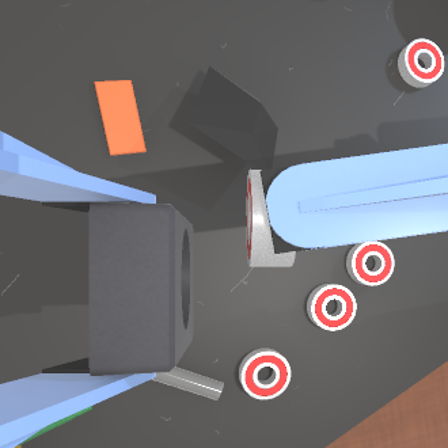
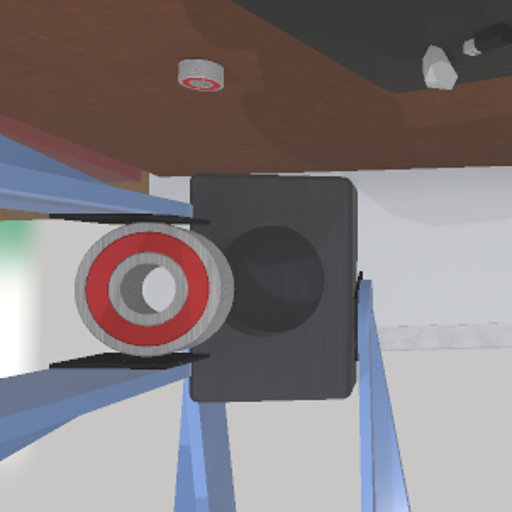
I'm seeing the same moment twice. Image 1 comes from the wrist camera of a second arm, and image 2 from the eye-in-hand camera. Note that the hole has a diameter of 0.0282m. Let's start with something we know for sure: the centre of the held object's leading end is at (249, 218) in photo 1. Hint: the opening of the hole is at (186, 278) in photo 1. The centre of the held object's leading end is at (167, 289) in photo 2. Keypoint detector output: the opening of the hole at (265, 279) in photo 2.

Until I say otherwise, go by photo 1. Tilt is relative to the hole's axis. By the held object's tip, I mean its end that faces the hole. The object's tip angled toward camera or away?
toward
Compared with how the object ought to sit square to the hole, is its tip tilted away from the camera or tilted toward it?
Toward it
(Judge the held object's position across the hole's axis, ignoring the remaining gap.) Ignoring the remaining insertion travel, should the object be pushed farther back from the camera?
Yes.
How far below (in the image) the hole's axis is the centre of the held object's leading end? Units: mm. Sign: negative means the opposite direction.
-17.1
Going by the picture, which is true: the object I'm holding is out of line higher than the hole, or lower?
higher
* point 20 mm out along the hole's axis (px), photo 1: (261, 278)
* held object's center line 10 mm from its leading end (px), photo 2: (151, 289)
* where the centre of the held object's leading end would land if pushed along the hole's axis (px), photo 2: (191, 286)
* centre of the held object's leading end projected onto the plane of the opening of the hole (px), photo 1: (185, 216)
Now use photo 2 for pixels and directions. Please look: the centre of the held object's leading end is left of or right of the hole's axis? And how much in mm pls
17.1 mm left
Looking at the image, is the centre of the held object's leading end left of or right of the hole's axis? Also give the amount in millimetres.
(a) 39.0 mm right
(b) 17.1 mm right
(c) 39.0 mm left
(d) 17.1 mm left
d
